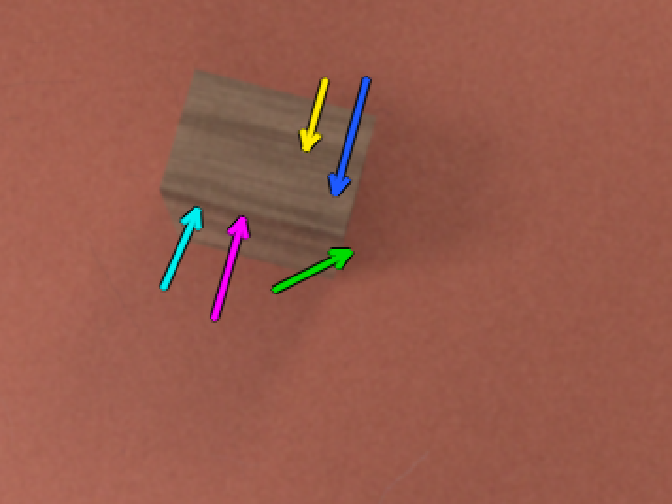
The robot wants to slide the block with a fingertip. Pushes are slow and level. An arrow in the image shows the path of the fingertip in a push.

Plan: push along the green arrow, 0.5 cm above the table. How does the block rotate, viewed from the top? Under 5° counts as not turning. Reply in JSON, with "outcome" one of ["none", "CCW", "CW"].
{"outcome": "CCW"}
